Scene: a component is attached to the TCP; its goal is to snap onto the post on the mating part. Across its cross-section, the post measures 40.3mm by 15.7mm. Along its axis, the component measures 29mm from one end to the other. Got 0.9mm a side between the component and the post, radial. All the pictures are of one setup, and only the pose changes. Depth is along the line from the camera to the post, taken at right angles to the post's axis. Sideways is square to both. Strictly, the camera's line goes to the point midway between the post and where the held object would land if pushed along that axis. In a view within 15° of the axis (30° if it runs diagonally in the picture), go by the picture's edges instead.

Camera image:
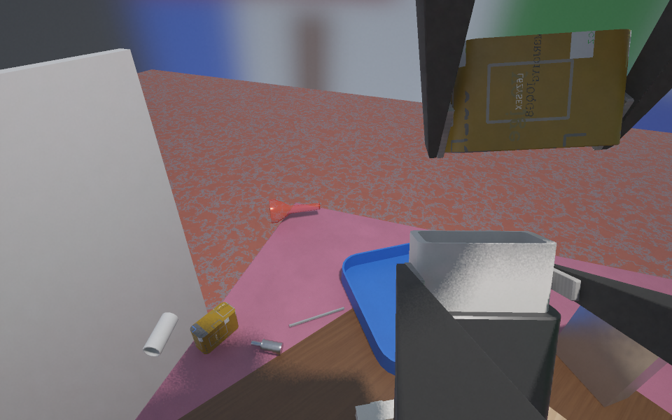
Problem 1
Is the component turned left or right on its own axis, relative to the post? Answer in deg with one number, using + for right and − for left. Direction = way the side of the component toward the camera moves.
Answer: 0

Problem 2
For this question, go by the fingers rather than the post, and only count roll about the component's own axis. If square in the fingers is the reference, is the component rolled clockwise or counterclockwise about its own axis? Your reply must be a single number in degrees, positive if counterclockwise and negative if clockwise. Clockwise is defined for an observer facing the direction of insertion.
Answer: 0

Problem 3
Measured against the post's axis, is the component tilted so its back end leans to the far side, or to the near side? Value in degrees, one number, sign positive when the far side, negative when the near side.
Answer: -1
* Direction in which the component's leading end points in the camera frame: [0.05, 0.98, 0.18]

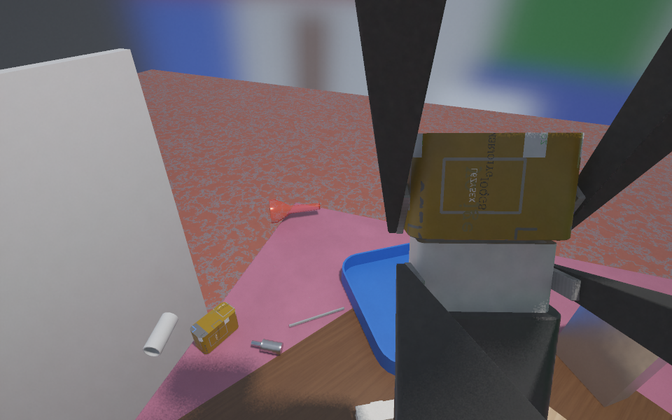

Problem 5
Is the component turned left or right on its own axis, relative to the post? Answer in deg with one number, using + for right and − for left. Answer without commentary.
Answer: 0

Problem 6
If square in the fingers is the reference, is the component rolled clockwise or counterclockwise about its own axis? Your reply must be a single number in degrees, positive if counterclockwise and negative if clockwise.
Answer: 0

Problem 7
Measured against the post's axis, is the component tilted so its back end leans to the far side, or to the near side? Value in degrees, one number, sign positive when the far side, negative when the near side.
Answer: 0
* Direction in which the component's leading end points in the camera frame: [0.00, 0.98, 0.18]

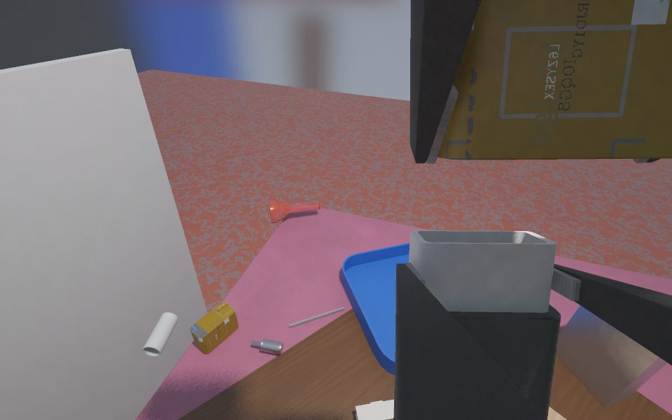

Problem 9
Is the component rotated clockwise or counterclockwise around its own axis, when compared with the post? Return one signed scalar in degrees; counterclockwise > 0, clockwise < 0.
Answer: 0

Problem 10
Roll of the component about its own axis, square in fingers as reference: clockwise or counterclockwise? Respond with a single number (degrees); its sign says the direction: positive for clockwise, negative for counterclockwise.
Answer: 4

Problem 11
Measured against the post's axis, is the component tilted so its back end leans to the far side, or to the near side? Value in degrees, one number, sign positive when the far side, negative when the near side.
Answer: -1
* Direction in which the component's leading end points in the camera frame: [0.01, 0.98, 0.20]

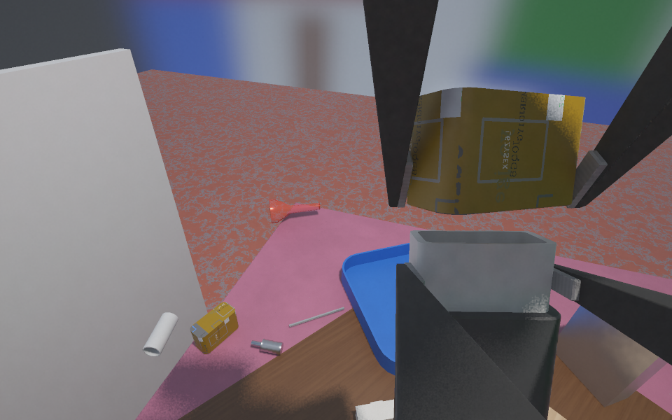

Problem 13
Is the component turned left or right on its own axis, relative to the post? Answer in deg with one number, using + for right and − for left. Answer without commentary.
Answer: 23

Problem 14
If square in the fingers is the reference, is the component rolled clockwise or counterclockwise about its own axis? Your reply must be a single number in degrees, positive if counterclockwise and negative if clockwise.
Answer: 23

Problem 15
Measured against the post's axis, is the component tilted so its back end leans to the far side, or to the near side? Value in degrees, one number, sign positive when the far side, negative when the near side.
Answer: 0
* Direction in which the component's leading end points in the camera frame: [0.00, 0.98, 0.18]

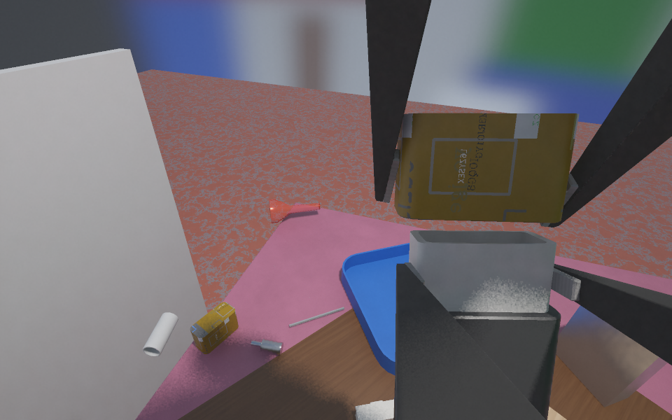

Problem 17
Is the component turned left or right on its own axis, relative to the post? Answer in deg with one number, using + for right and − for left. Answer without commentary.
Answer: -3

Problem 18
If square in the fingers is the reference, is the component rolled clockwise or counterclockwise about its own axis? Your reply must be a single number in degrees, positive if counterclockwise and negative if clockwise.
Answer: 1

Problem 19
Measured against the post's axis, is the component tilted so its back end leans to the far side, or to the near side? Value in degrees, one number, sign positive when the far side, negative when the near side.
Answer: -2
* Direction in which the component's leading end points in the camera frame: [-0.01, 0.97, 0.23]

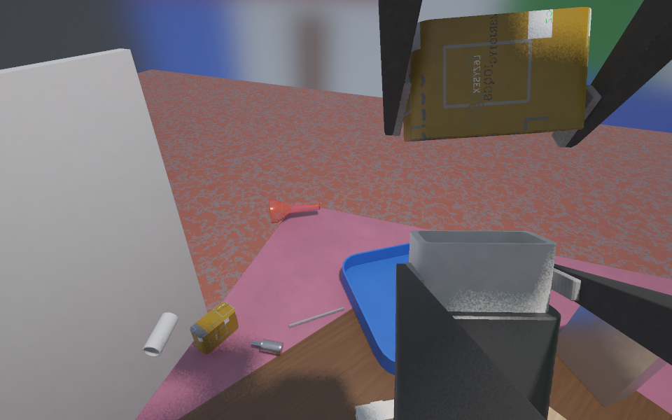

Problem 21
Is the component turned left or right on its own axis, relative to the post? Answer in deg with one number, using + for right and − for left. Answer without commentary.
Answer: 0

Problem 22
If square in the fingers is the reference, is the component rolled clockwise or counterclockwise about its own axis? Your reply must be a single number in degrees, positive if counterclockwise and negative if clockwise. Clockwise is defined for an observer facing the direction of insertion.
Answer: 0
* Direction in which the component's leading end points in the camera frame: [0.06, 0.98, 0.17]

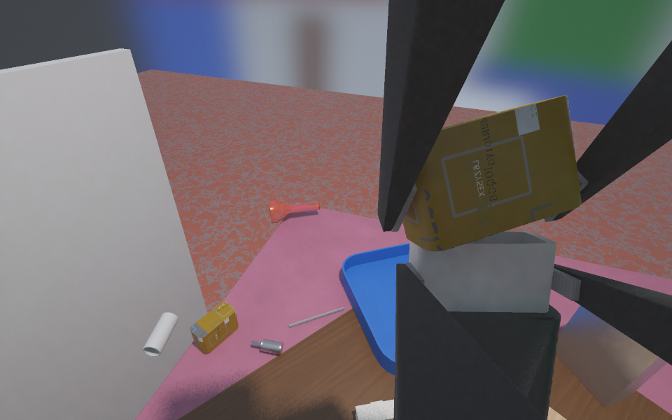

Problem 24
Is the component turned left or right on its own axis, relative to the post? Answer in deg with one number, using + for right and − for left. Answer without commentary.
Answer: 11

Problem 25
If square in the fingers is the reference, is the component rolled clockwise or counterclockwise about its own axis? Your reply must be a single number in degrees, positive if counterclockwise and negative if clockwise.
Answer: -5

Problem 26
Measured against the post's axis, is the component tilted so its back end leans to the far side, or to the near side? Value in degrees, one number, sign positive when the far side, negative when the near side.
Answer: -7
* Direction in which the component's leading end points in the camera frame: [0.26, 0.95, 0.18]

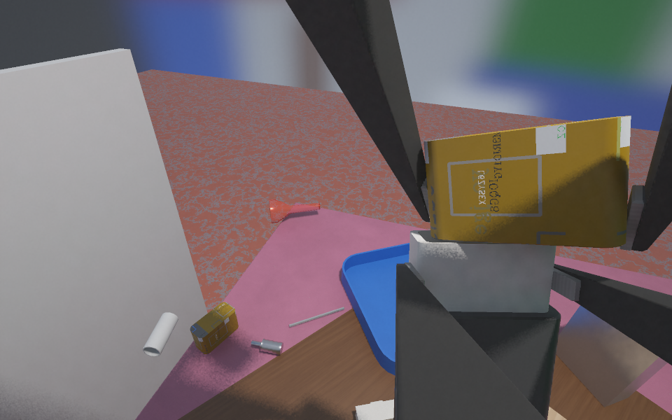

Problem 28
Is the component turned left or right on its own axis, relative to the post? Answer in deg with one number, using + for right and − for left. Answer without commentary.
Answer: -32

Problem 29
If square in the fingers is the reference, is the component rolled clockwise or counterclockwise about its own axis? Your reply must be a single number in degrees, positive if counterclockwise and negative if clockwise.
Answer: 5

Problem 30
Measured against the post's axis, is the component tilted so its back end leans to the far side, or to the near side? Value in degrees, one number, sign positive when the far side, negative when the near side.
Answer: -4
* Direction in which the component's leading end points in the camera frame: [0.13, 0.97, 0.19]
